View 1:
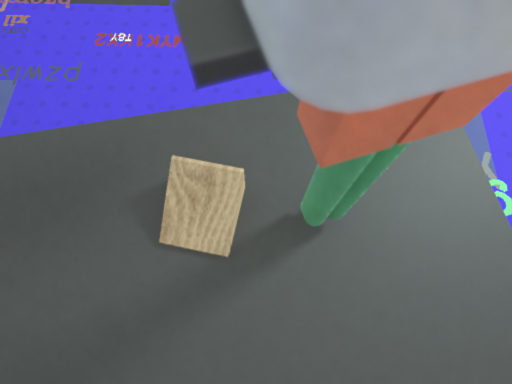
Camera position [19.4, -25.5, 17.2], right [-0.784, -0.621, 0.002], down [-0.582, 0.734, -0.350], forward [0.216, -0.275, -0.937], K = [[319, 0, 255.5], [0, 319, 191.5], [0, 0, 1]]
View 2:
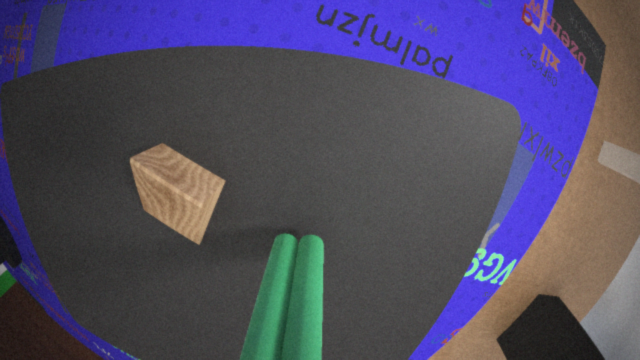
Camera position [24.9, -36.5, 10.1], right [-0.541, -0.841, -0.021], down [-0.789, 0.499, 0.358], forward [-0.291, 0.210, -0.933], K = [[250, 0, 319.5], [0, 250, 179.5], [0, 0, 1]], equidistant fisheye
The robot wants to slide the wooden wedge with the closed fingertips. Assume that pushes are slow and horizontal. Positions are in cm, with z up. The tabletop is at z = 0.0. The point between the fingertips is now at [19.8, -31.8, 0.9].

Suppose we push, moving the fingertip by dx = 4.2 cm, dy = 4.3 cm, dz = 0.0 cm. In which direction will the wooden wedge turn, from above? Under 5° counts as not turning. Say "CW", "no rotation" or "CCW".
CW

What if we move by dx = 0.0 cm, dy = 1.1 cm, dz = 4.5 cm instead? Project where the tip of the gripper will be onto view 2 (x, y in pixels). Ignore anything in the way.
[260, 335]

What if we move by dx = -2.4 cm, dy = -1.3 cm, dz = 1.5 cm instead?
[351, 291]
